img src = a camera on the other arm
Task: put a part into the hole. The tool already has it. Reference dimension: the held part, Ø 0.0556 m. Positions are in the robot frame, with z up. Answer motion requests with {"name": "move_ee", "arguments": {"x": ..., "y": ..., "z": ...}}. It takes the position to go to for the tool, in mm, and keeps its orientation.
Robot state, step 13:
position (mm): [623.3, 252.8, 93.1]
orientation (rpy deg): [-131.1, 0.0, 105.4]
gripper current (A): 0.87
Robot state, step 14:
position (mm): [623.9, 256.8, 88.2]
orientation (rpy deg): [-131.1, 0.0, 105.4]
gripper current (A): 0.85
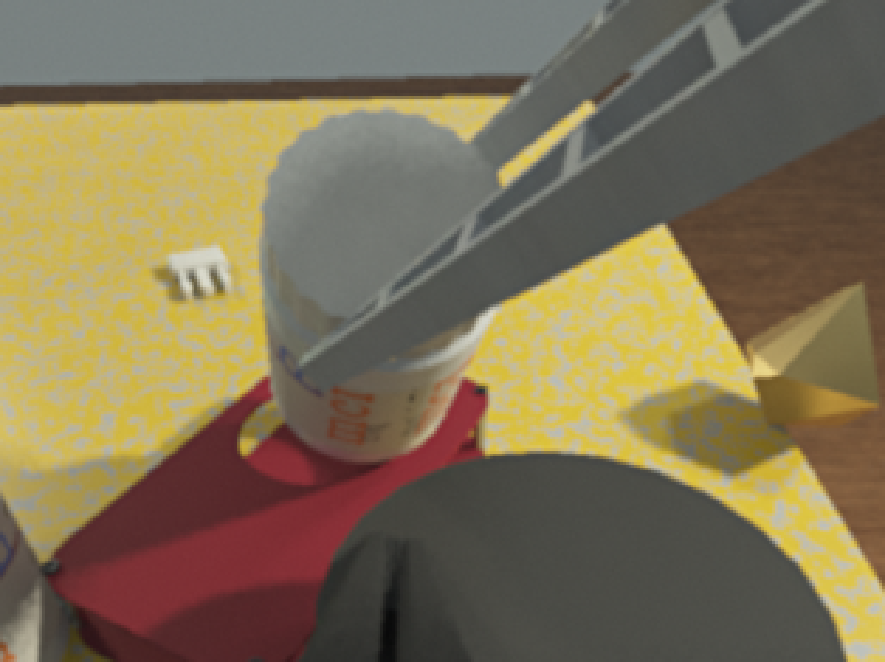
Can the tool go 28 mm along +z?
{"name": "move_ee", "arguments": {"x": 623.9, "y": 256.8, "z": 116.2}}
